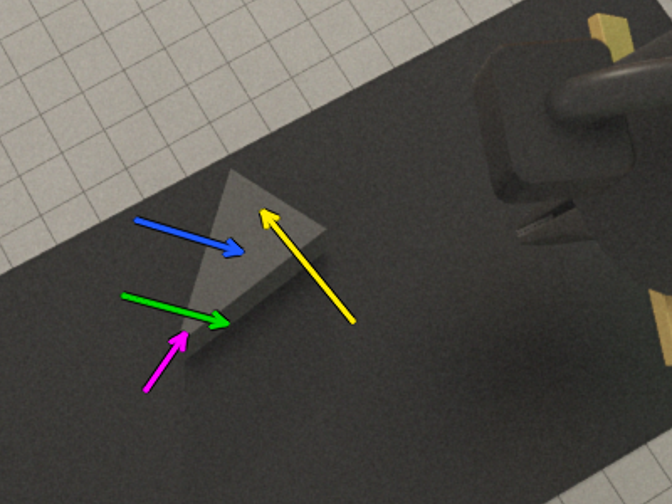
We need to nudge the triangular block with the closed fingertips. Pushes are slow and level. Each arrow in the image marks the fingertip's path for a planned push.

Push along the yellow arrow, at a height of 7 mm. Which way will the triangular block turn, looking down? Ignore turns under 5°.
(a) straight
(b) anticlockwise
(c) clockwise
b

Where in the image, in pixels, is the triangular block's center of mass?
[246, 256]

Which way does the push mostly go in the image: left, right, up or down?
up

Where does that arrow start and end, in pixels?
From [353, 321] to [263, 212]
